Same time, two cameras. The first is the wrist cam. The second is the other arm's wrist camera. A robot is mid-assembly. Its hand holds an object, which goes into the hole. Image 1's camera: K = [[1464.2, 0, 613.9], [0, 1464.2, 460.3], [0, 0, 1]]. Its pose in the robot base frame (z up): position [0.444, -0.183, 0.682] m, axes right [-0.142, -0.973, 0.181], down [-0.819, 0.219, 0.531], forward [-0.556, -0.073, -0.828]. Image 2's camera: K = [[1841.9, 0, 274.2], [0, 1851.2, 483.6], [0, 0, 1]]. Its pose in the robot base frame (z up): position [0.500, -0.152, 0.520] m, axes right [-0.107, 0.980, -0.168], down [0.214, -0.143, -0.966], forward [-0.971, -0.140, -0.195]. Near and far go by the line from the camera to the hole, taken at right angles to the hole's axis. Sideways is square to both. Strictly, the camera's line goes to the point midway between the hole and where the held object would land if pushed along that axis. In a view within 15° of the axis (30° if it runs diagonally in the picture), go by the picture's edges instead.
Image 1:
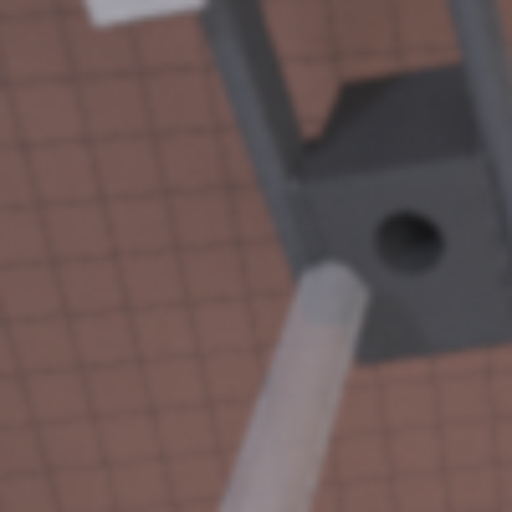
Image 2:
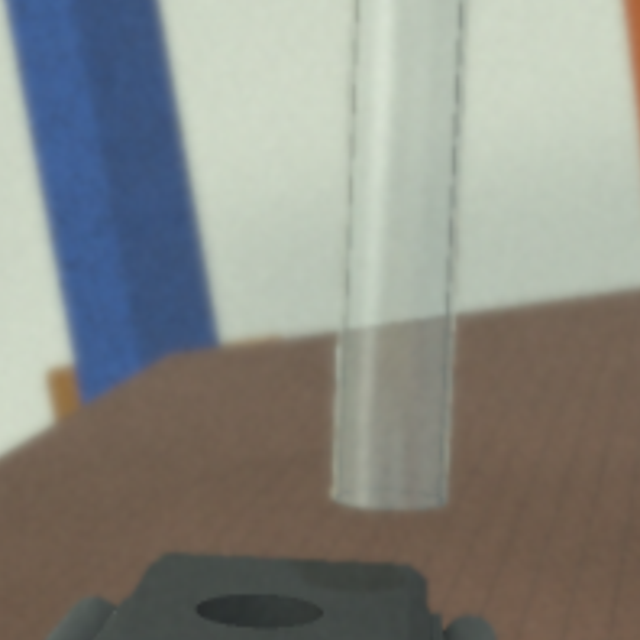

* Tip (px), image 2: (389, 499)
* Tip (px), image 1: (333, 293)
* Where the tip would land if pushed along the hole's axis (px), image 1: (344, 262)
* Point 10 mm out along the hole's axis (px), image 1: (400, 276)
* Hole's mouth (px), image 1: (409, 243)
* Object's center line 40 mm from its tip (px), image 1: (281, 459)
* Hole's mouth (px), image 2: (259, 610)
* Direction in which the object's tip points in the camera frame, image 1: [0.00, -0.60, 0.80]
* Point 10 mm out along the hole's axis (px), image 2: (262, 491)
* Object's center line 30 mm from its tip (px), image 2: (404, 125)

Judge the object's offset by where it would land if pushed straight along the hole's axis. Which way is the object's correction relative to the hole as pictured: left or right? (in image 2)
Left
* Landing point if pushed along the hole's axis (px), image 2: (384, 612)

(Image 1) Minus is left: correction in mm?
8.2 mm

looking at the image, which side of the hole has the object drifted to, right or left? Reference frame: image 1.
left
